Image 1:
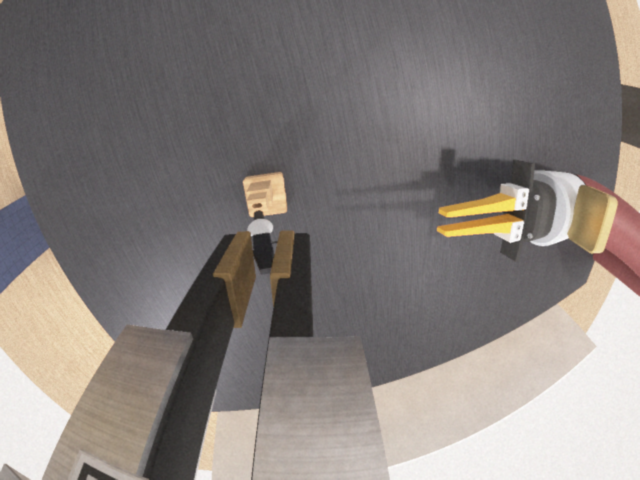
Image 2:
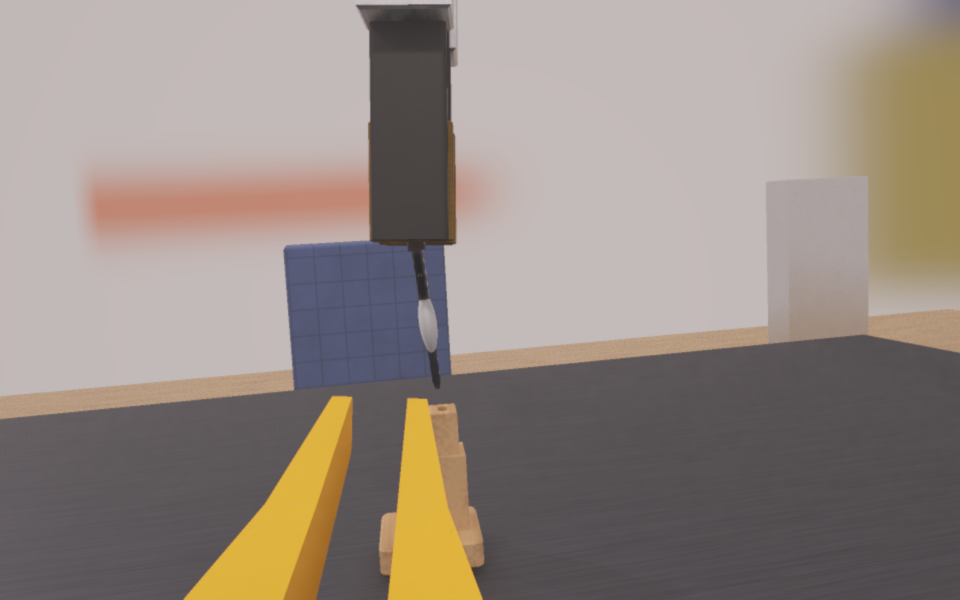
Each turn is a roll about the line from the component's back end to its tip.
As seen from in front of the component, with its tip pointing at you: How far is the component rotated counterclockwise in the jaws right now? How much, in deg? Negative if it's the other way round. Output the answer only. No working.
-3
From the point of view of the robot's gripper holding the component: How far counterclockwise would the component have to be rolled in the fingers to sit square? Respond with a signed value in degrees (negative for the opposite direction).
-3
